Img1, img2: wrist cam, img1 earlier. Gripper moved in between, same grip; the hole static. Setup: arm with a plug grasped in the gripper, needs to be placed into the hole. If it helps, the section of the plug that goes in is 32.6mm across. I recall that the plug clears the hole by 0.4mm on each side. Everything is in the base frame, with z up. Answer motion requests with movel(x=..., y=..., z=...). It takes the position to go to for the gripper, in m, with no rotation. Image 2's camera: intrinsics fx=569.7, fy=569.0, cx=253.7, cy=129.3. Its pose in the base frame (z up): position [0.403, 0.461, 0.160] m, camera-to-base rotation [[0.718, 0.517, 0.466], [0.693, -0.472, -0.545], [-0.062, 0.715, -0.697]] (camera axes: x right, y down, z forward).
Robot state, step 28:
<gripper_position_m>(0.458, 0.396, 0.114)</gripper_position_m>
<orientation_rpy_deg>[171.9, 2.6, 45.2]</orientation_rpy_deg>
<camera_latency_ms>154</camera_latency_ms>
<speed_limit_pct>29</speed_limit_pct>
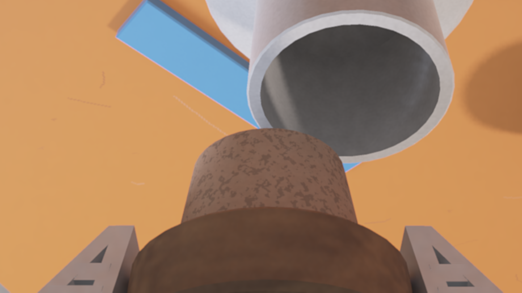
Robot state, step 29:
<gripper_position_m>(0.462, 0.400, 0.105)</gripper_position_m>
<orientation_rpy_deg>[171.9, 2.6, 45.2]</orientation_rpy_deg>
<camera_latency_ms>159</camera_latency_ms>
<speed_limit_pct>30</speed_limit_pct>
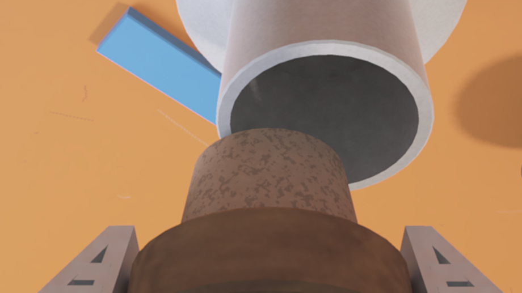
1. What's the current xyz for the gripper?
(0.462, 0.400, 0.105)
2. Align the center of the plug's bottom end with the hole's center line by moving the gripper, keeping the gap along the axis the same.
movel(x=0.460, y=0.416, z=0.105)
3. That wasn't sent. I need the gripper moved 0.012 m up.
movel(x=0.462, y=0.400, z=0.117)
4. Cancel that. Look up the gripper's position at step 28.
(0.458, 0.396, 0.114)
